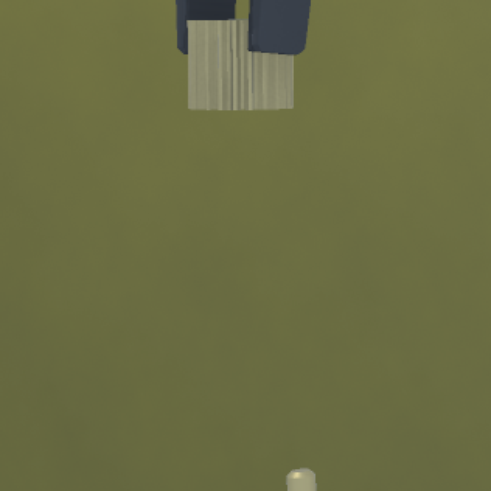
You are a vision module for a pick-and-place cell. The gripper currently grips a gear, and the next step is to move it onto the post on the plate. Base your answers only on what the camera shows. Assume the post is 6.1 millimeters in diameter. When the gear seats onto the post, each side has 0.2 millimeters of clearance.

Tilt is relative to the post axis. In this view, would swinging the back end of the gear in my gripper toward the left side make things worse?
No
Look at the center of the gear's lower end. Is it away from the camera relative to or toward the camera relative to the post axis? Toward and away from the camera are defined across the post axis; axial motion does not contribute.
away
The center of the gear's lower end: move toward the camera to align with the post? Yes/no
yes
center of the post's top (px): (300, 470)
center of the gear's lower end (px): (241, 108)
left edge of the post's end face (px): (290, 471)
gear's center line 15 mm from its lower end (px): (240, 38)
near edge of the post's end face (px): (300, 472)
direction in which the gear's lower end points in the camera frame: [0.00, 1.00, 0.04]
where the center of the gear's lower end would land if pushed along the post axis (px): (269, 466)
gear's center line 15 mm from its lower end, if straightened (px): (235, 38)
